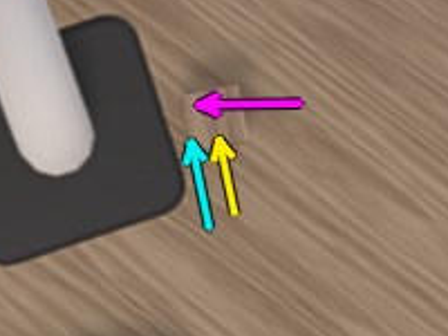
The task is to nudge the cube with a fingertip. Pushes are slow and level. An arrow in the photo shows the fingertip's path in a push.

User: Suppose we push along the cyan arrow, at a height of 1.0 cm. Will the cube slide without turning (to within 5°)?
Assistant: No
